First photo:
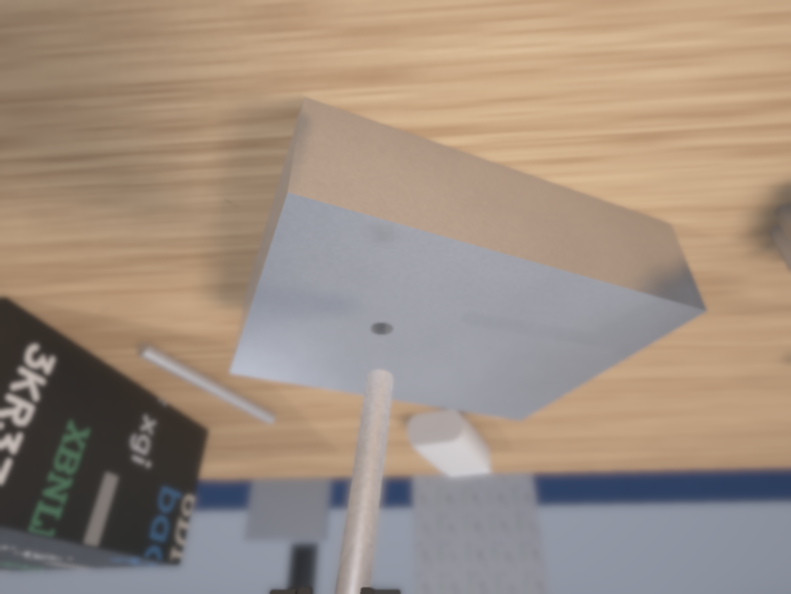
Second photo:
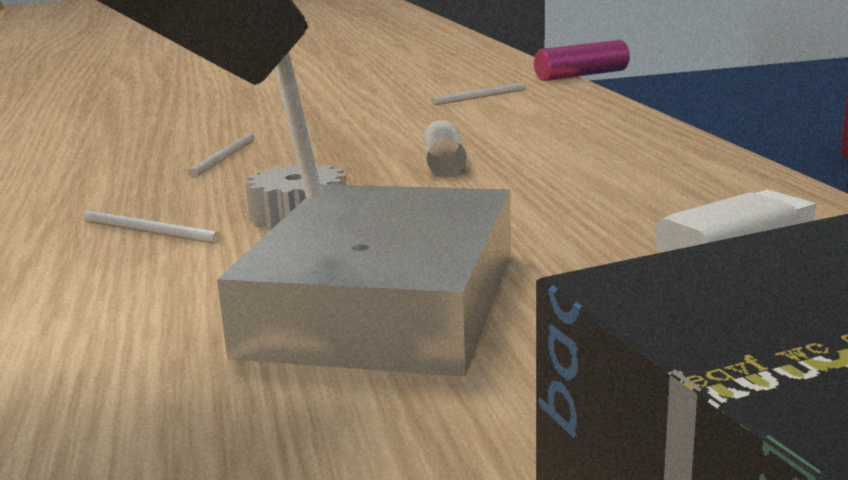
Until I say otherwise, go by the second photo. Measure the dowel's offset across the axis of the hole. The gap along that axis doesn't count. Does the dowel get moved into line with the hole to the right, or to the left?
right

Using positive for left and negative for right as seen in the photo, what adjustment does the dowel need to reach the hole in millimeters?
-11 mm

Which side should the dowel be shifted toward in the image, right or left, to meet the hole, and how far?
Right, 11 mm

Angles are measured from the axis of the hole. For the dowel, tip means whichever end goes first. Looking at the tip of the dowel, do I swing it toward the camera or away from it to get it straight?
Toward

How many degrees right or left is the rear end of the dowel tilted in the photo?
8° left.
